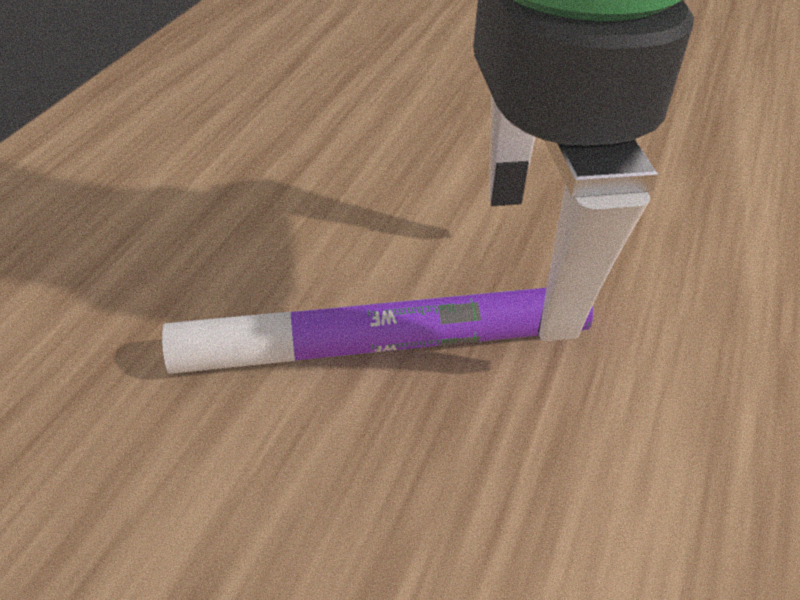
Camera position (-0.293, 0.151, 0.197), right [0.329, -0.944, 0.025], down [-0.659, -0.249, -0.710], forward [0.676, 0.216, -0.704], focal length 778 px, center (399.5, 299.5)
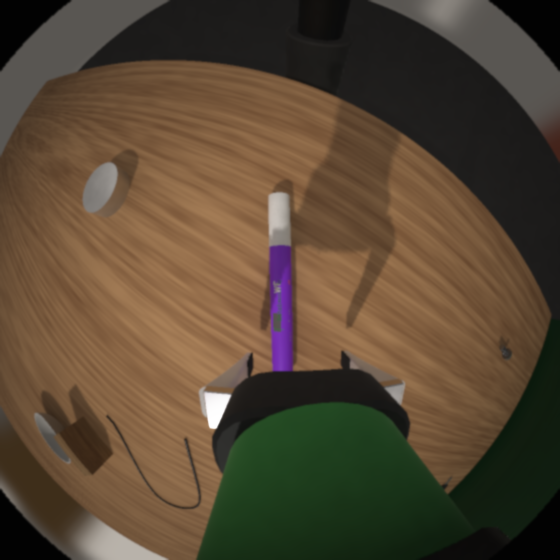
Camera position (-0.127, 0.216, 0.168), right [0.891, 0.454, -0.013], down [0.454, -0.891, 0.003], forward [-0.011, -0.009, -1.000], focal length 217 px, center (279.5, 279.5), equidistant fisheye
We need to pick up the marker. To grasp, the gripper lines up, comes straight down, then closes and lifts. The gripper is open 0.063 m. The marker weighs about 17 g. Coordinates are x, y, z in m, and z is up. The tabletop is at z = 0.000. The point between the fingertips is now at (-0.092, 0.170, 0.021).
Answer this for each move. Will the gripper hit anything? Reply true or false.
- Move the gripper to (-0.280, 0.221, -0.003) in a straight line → true
